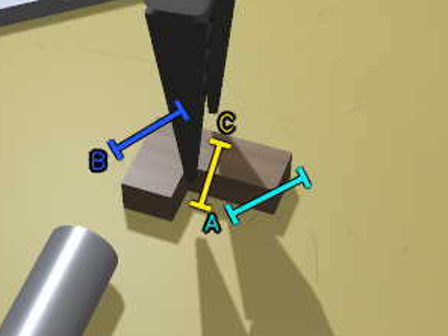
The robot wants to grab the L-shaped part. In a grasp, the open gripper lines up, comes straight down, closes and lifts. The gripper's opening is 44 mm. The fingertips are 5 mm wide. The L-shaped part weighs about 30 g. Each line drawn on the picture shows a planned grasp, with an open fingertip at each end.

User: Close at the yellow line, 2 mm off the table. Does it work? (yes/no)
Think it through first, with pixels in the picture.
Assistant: Open fingertips: (200, 206) and (220, 143)
Way in: clear.
The fingers overlap it by 17 mm from their tips.
Width at the pads: 27 mm
Once gripped, the pads press on it about 5° from head-on.
Weight: about 30 g
Center of mass: (201, 170), 6 mm horizontally from the middle of where it's gripped
The pads can hold that.
Answer: yes
